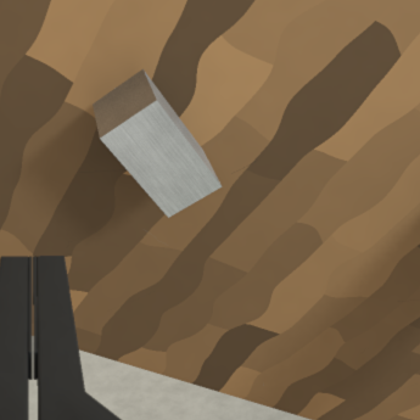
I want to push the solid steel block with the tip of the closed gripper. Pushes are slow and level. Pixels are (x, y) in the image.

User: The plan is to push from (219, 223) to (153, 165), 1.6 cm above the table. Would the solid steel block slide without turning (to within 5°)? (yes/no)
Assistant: no
